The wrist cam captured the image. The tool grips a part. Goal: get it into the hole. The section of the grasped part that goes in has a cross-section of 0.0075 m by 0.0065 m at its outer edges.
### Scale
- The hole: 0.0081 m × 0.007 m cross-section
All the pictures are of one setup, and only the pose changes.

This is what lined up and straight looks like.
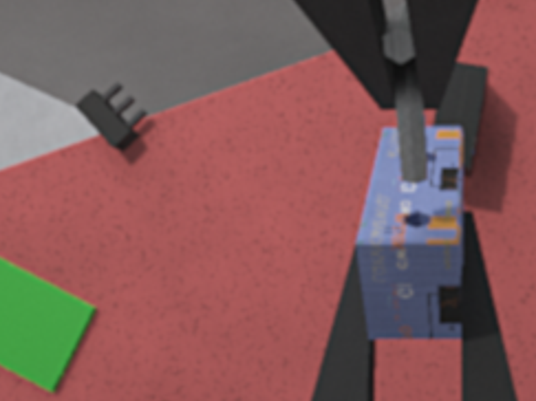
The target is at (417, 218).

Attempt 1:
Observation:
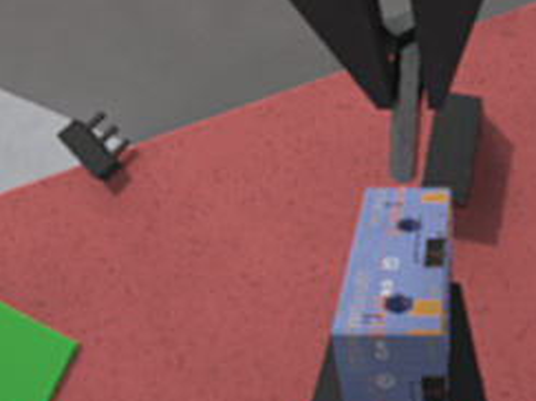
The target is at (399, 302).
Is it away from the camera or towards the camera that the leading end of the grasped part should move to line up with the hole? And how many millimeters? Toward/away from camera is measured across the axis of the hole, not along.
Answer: 24.3 mm towards
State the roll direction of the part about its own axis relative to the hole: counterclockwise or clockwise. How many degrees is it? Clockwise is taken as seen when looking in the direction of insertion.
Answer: 23 degrees clockwise
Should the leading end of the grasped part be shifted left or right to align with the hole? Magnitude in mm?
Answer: 3.5 mm left
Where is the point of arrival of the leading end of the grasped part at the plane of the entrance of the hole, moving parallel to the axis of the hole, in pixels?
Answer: (407, 245)
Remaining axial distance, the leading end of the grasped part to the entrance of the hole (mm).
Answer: 20.9 mm

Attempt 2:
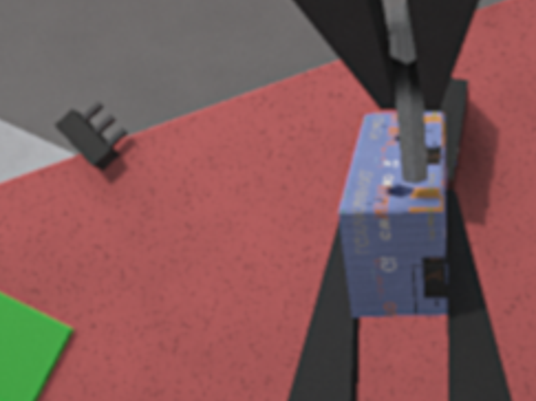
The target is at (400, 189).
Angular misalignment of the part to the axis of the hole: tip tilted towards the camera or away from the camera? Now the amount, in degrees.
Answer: 3 degrees away
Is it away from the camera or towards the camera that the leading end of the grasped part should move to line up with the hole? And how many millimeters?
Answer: 3.9 mm away
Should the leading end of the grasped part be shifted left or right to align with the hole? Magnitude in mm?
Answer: 3.9 mm left
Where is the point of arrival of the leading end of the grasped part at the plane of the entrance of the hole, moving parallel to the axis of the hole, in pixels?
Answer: (416, 195)
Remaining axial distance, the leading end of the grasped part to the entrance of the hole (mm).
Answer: 5.0 mm

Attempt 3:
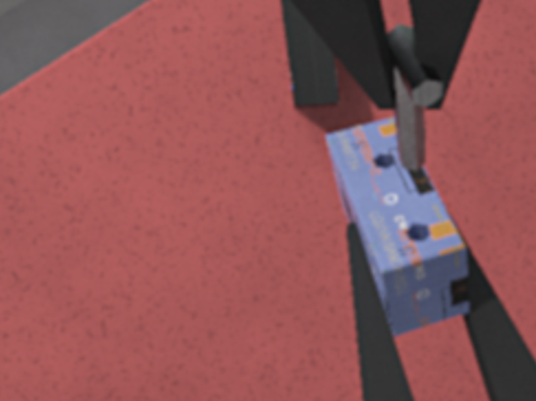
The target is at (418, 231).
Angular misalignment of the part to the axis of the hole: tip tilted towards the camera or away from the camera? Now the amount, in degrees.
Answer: 11 degrees away
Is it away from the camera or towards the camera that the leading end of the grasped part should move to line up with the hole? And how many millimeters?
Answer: 2.7 mm away
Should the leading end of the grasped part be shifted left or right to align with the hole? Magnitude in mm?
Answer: 0.5 mm left
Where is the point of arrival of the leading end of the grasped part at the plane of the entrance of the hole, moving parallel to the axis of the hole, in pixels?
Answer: (421, 237)
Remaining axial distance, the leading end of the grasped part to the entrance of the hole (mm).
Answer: 30.3 mm

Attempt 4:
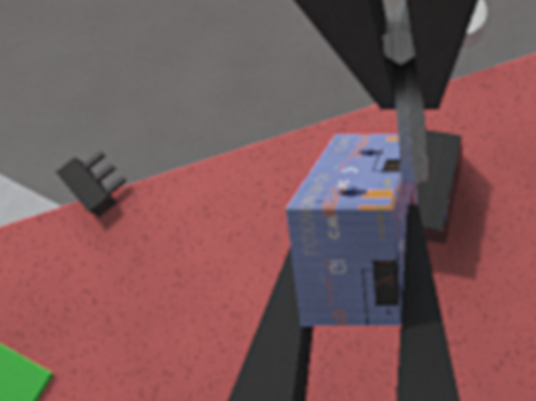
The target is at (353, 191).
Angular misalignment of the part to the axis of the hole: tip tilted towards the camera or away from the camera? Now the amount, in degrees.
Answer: 11 degrees away
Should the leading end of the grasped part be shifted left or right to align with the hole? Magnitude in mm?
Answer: 15.8 mm left
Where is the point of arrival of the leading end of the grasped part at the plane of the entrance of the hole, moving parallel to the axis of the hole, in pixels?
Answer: (415, 190)
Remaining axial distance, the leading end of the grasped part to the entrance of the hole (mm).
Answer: 3.4 mm

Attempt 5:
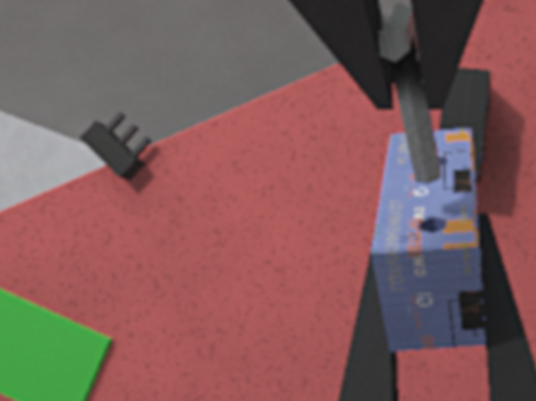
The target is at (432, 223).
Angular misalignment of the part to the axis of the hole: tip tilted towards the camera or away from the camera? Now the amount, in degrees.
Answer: 1 degree towards
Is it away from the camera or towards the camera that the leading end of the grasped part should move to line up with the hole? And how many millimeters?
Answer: 5.3 mm towards
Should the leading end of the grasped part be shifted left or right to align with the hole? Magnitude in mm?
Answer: 0.4 mm left
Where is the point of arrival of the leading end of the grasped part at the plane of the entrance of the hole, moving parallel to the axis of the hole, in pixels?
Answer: (433, 212)
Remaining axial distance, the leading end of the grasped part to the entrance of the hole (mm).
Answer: 10.2 mm

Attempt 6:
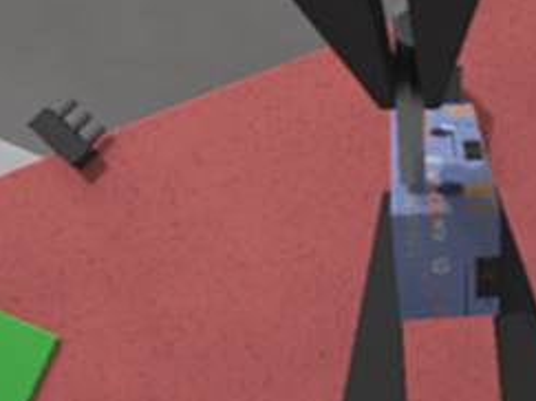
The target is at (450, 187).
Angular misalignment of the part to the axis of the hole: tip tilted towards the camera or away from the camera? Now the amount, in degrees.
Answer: 7 degrees towards
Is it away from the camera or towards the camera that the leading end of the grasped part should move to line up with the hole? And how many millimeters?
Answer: 0.5 mm away
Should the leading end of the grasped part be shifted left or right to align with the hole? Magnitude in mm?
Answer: 9.5 mm right
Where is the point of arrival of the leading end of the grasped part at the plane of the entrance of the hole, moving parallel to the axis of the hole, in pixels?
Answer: (413, 190)
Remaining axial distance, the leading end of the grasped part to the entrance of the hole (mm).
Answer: 2.6 mm

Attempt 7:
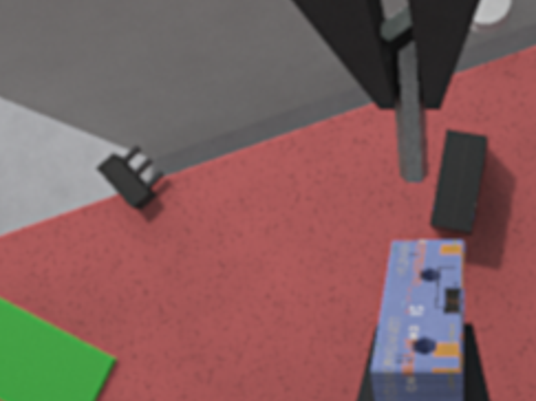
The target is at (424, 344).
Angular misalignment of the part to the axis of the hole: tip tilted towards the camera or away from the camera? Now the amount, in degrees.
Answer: 2 degrees away
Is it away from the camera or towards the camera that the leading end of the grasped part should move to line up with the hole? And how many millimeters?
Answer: 3.8 mm towards
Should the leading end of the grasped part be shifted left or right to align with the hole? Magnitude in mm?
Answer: 0.2 mm left
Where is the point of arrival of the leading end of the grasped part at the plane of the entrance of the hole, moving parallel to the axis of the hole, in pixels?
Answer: (424, 336)
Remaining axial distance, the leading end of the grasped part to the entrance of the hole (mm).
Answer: 55.2 mm
